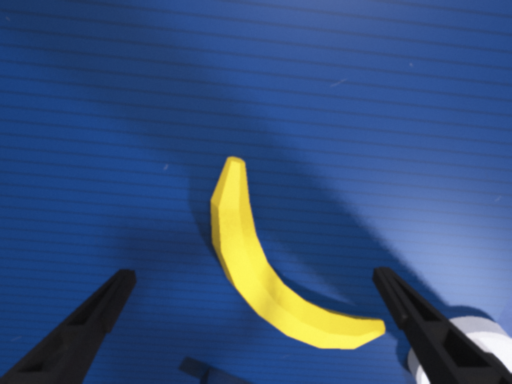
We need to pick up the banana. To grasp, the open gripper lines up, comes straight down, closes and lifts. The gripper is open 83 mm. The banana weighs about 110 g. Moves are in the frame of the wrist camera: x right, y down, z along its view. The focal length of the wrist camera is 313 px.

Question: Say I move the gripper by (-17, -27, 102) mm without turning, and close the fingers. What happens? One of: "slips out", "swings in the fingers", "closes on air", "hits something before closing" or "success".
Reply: slips out

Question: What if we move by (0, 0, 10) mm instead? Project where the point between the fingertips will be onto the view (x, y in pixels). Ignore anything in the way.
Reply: (254, 267)

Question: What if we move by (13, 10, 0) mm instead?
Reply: (291, 302)

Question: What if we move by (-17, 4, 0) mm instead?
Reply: (205, 286)

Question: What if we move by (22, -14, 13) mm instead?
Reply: (310, 229)

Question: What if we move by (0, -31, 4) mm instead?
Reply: (254, 186)

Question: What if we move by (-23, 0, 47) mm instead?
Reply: (208, 249)

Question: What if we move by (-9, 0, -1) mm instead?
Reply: (228, 275)

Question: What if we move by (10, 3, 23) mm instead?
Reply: (277, 267)
